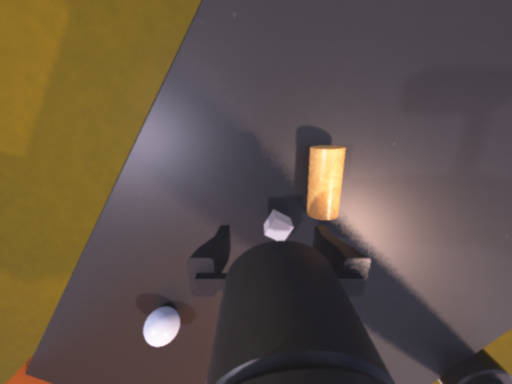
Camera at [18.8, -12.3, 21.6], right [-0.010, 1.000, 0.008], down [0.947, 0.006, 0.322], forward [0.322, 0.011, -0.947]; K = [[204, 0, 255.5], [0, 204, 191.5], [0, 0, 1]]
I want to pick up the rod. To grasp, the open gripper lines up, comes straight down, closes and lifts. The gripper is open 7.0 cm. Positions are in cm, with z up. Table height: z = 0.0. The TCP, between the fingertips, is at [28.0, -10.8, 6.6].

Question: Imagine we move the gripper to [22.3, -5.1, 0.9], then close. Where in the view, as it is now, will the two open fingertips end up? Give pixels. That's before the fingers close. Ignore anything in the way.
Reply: [290, 159] and [359, 159]

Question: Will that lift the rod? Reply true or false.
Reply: true

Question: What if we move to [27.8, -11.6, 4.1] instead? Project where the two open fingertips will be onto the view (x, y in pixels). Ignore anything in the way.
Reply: [224, 221] and [298, 222]

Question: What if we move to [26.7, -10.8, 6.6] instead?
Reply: [229, 224] and [315, 224]

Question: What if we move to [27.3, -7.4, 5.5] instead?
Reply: [269, 224] and [348, 224]

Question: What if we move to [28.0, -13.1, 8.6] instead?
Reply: [195, 251] and [289, 251]

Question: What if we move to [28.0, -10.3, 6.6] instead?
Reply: [235, 237] and [318, 237]

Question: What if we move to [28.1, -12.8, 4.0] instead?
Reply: [212, 223] and [285, 224]

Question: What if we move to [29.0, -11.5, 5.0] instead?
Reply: [224, 237] and [299, 237]
